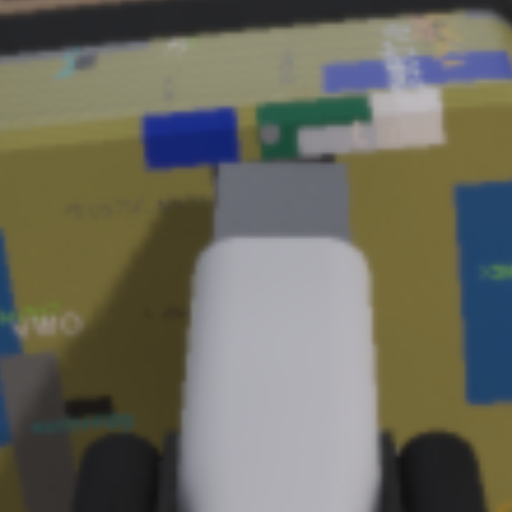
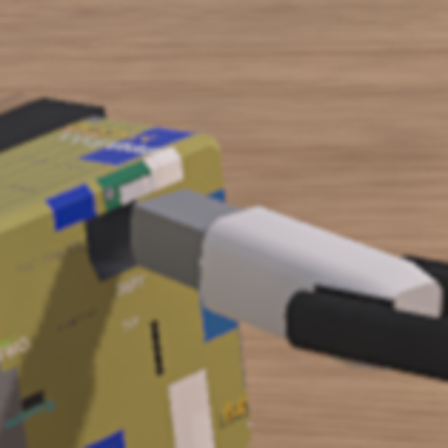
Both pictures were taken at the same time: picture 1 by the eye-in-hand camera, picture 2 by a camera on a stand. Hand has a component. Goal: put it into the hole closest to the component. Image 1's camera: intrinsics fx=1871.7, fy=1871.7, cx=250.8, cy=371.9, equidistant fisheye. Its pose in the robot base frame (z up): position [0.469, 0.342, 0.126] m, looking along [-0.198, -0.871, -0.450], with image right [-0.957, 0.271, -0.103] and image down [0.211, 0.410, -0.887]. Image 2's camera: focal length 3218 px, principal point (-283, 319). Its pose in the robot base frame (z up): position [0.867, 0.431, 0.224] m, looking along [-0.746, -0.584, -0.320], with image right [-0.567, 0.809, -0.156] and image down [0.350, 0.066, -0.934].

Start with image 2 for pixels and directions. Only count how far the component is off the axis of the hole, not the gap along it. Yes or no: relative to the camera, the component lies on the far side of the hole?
No
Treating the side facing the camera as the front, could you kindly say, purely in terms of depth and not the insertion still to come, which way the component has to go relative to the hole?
Toward the back
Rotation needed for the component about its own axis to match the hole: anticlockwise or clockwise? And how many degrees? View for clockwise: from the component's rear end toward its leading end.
anticlockwise, 5°
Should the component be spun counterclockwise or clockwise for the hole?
Counterclockwise
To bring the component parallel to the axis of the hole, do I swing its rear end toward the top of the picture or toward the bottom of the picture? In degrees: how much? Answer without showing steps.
up, 8°
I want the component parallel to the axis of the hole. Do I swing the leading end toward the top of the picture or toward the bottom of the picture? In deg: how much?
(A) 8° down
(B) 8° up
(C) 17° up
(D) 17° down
A
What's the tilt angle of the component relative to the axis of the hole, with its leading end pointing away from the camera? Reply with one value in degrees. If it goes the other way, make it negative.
-2
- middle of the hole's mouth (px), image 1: (278, 212)
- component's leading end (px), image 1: (283, 213)
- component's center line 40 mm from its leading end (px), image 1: (279, 468)
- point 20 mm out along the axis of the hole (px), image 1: (278, 293)
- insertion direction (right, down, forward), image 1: [0.01, -0.45, 0.89]
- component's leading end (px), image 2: (156, 228)
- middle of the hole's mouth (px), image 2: (114, 242)
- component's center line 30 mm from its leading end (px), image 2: (292, 280)
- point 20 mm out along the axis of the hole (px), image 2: (202, 260)
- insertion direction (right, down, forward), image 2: [-0.62, -0.16, 0.77]
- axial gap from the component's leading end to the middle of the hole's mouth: 9.5 mm
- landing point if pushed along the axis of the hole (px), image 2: (115, 220)
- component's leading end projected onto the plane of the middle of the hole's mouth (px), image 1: (282, 178)
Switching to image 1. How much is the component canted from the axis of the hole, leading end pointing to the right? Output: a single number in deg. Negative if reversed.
+1
